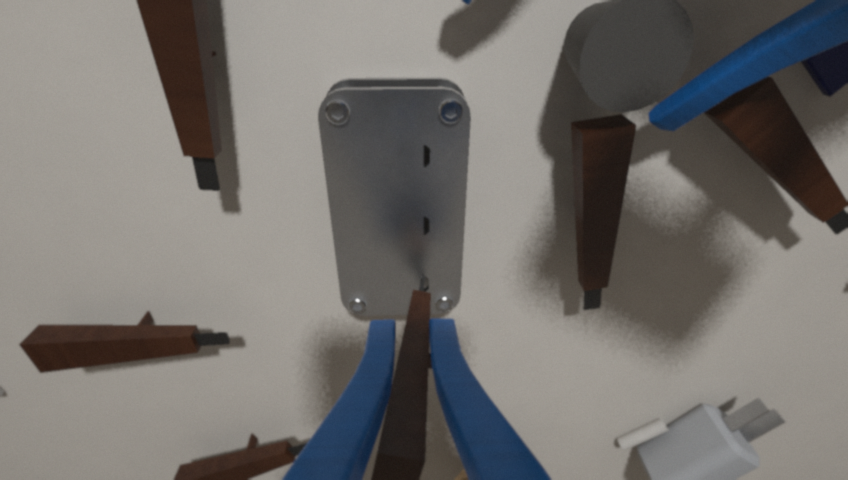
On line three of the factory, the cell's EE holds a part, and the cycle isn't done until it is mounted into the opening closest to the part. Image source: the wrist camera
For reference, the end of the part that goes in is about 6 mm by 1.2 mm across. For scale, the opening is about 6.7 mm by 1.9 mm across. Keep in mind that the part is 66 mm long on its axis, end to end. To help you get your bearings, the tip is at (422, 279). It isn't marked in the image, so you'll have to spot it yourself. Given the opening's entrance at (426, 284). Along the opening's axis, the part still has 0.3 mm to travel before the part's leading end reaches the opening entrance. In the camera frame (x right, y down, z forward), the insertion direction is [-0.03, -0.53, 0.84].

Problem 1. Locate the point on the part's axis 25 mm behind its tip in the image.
(415, 333)
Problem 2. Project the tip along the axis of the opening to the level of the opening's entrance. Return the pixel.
(422, 279)
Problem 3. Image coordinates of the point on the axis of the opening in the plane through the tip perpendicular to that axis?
(426, 284)
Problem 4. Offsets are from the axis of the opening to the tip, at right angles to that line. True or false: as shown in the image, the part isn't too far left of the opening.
False
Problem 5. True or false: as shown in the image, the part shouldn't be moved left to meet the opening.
True
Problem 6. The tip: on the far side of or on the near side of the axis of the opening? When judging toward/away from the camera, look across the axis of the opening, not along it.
near side
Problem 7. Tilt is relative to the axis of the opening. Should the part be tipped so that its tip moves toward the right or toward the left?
Its tip should move toward the left.
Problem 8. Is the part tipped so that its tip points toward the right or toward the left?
Its tip points toward the right.
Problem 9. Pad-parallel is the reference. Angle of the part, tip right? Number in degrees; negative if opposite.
6.5
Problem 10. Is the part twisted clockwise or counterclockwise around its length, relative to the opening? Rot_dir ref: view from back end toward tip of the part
clockwise
